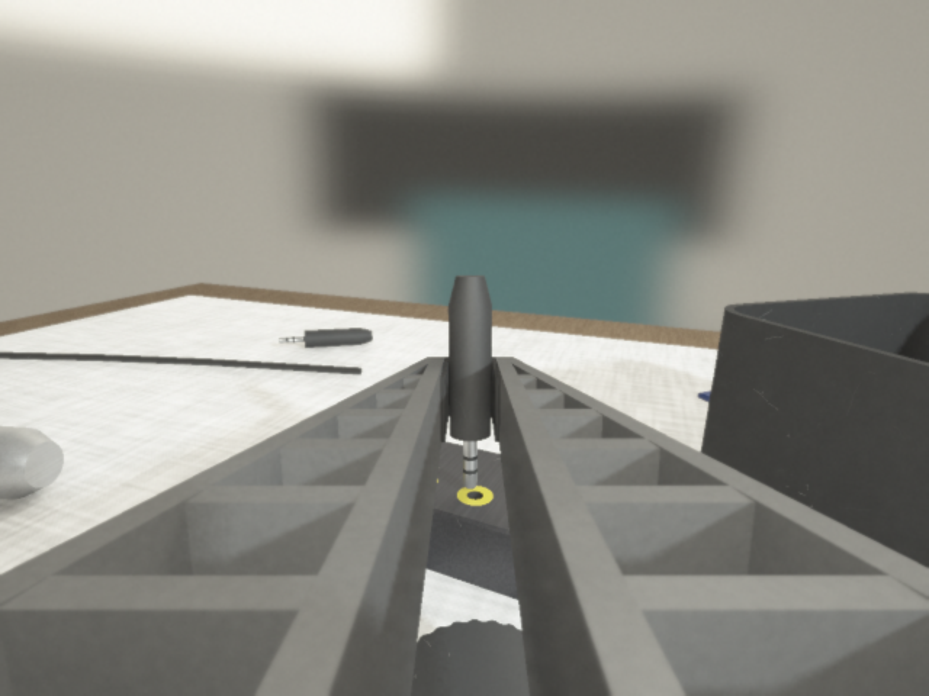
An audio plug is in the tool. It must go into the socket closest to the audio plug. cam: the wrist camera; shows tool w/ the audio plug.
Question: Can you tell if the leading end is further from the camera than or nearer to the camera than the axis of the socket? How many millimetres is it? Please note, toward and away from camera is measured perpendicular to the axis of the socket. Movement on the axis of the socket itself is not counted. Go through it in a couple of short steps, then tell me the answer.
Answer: Leading end at (470, 487), socket at (475, 495)
Gap along the axis ≈ 1.2 mm
Pushed straight in, it lands at (470, 491)
Its miss has a component of 3.8 px further from the camera
Scale that way ≈ 2.16 px/mm
Offset = 3.8 / 2.16 = 1.8 mm
Final answer: Further, 1.8 mm

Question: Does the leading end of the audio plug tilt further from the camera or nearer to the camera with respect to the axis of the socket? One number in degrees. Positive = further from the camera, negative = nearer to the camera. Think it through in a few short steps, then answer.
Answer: If it were straight, the audio plug would be seen about 59° from end-on
It's seen about 65° from end-on
Its top leans 65 - 59 = 6° further from the camera, so its leading end points nearer to the camera
Final answer: -6

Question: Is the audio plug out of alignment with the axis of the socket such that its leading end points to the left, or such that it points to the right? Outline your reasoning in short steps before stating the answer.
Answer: Leading end at (470, 487)
50 mm back along its center line: (470, 286)
If it were straight, that would be at (476, 289)
The difference has a component of 6.1 px to the left
At about 4.4 px/mm, that's 6.1 / 4.4 = 1.4 mm
Its top leans asin(1.4 / 50) = 2° that way, so its leading end points to the right
Final answer: Right
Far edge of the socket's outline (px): (475, 490)
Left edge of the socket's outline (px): (466, 495)
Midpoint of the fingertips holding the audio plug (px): (470, 383)
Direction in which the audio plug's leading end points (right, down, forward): [0.00, 0.98, 0.20]
